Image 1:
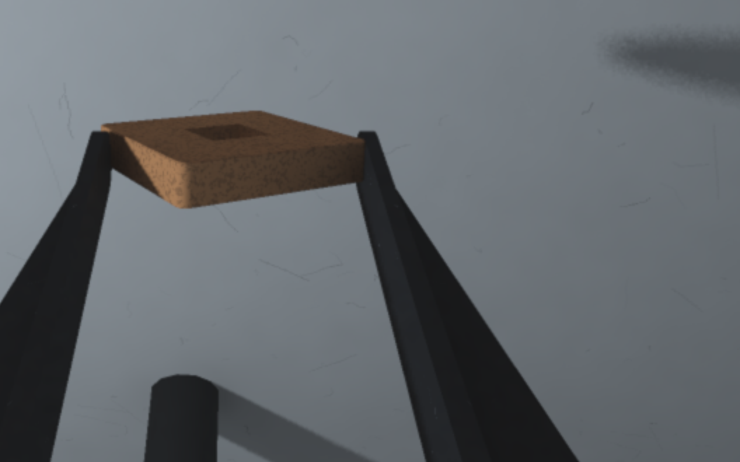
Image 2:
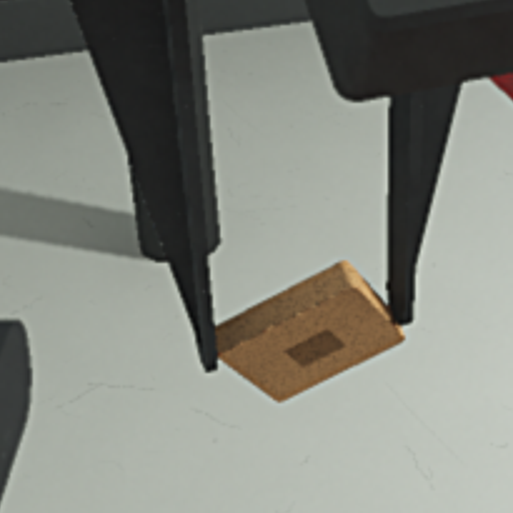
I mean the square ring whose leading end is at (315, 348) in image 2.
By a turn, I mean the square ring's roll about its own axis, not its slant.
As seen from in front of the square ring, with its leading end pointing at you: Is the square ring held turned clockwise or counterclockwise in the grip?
Counterclockwise
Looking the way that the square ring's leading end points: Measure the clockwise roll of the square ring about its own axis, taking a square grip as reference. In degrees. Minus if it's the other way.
29
